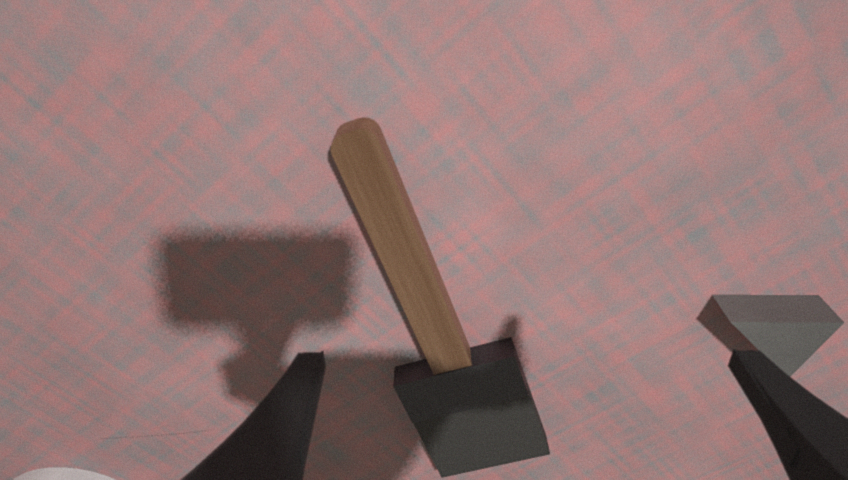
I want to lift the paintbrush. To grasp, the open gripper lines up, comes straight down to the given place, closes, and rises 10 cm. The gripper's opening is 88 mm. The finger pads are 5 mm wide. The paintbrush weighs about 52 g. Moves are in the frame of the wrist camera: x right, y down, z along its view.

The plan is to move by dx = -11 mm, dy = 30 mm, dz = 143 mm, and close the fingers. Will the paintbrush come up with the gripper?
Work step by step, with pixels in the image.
Open fingertips: [353, 362] and [544, 361]
Their height above the table: 7 mm
Way in: clear.
The fingers overlap it by 6 mm from their tips.
Width at the pads: 40 mm
Once gripped, the pads press on it about 15° from head-on.
Weight: about 52 g
Center of mass: [452, 360], 7 mm horizontally from the middle of where it's gripped
The pads can hold that.
Answer: Yes.

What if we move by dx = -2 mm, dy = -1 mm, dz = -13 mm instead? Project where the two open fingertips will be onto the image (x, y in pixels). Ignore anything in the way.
[304, 369] and [757, 367]

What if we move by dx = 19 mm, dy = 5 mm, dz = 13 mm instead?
[413, 369] and [782, 368]

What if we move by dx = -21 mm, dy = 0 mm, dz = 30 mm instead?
[265, 336] and [592, 334]

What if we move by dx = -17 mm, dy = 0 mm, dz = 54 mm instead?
[298, 324] and [583, 322]

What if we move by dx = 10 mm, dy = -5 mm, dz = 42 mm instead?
[384, 313] and [689, 312]
